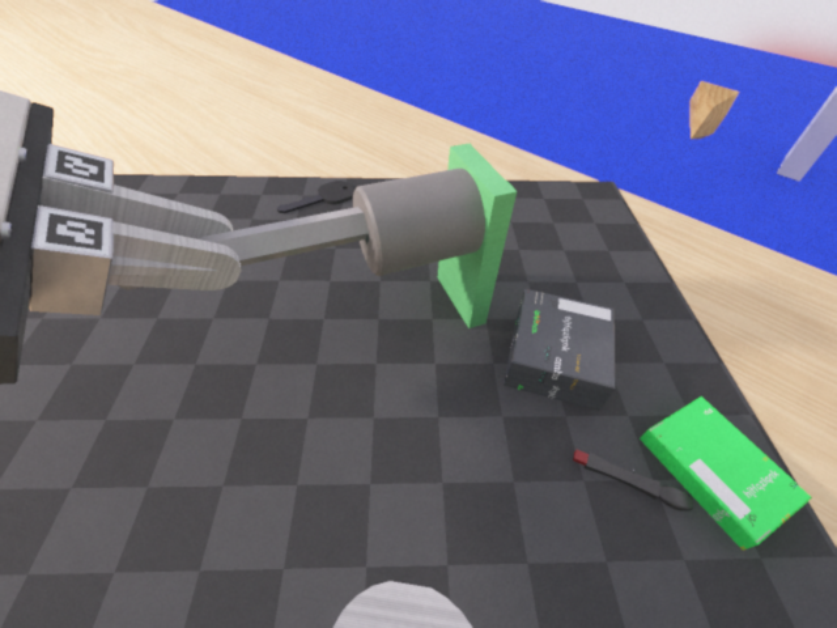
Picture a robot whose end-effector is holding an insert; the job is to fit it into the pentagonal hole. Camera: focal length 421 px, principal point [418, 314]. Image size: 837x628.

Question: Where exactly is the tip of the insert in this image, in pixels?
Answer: [363, 223]
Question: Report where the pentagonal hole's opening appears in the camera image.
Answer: [364, 228]
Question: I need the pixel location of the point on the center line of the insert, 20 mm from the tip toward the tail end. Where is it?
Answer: [315, 232]
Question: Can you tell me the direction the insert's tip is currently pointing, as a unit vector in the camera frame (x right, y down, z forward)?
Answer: [0.93, -0.26, 0.28]
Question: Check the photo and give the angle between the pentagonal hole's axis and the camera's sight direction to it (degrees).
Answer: 78.7 deg
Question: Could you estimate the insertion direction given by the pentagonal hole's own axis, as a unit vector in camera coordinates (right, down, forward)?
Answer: [0.93, -0.26, 0.27]
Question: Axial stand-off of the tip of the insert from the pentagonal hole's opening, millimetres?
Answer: 0.2 mm
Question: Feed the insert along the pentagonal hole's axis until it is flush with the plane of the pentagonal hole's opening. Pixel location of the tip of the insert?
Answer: [363, 223]
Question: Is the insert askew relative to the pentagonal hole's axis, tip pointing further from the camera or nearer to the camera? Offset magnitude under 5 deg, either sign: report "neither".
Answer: neither
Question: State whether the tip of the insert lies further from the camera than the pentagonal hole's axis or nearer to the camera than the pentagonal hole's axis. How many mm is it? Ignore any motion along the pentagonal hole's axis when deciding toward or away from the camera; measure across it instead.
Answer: Unclear from this view: probably between 4.0 mm nearer and 8.0 mm further. I'd look again from closer, or from another side.
